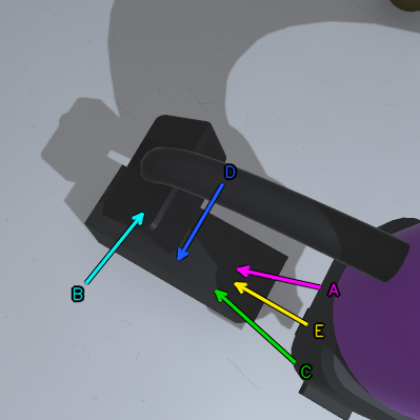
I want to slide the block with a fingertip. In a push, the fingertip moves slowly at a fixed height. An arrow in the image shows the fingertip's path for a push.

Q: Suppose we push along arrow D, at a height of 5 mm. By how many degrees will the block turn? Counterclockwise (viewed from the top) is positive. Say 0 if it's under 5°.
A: 0
